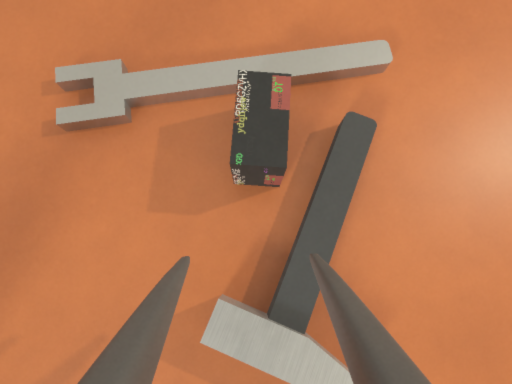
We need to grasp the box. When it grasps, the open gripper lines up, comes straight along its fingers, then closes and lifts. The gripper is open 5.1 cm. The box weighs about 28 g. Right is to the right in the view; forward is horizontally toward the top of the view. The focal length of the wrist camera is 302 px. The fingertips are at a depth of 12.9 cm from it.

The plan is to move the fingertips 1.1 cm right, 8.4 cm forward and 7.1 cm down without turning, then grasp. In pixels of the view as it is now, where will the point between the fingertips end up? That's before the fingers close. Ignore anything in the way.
[265, 138]

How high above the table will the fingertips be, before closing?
2.3 cm

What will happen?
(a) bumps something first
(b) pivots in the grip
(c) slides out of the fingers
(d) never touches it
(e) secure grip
e
